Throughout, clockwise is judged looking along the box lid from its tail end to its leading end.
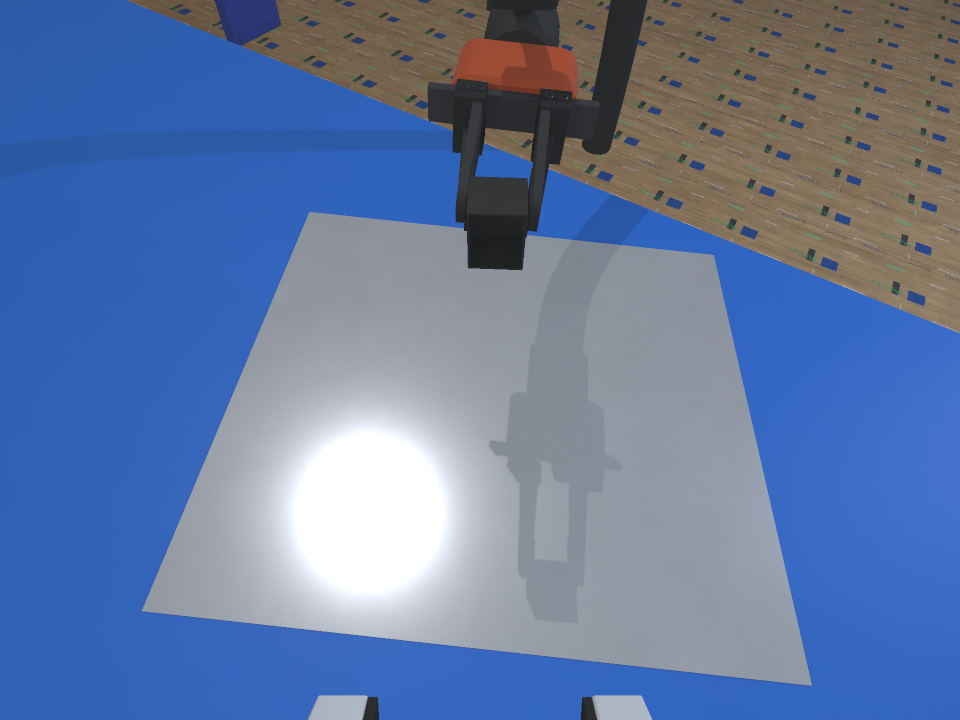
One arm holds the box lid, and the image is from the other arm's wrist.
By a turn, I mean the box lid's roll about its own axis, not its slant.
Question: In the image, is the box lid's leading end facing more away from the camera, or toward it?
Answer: Toward

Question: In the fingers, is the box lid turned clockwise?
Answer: Yes
